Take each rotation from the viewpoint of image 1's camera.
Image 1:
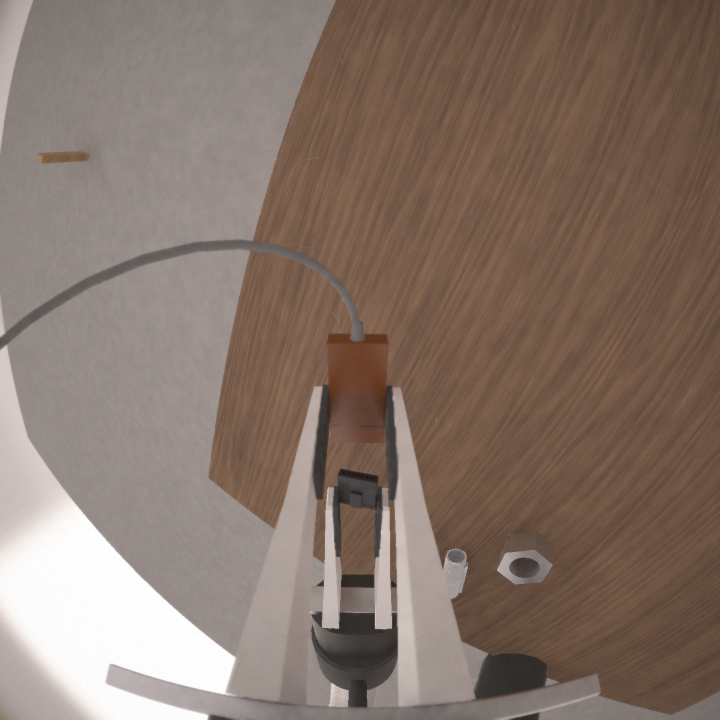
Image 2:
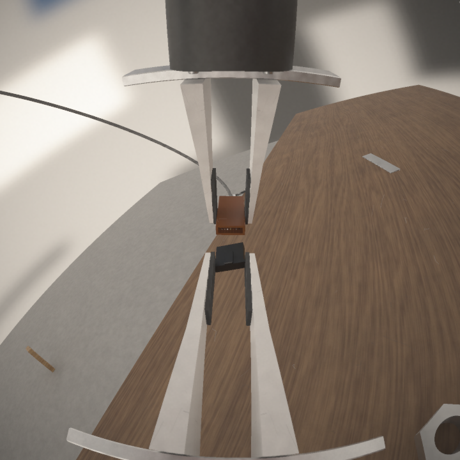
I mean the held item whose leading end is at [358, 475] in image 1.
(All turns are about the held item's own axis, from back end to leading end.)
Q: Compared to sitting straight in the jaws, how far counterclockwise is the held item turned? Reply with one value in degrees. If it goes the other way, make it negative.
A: -14.4
